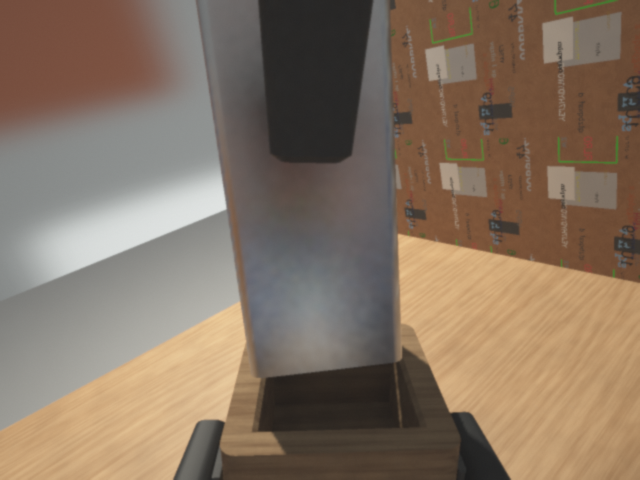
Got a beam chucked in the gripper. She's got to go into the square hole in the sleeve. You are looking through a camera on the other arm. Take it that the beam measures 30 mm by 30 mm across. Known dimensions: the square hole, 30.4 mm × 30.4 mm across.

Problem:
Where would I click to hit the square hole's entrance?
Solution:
x=334, y=375
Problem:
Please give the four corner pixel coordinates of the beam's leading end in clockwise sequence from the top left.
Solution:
x=258, y=311, x=374, y=298, x=404, y=361, x=249, y=379
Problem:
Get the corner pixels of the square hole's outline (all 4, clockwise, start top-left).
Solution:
x=271, y=339, x=392, y=336, x=421, y=423, x=257, y=428
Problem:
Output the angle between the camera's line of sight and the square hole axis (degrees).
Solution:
54
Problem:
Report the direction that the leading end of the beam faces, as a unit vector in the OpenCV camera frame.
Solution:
[0.08, 0.96, 0.28]
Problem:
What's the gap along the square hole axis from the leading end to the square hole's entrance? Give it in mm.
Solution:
7.3 mm
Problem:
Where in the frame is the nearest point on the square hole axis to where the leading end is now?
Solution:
x=334, y=346
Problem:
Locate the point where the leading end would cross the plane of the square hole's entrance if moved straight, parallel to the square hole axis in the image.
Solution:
x=322, y=360
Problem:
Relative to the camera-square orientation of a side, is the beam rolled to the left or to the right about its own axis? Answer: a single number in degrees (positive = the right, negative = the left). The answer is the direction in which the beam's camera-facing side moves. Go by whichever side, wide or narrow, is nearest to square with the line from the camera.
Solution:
2
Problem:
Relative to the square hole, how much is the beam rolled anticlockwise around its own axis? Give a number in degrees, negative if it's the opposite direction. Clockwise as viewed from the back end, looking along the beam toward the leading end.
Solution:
3
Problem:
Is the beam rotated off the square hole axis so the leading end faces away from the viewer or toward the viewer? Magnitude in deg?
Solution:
3 deg toward
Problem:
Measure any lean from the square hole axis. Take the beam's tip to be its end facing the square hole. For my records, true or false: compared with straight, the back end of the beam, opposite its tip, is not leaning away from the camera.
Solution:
False
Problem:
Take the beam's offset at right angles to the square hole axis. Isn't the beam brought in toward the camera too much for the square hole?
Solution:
No
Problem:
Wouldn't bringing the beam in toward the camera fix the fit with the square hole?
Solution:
Yes
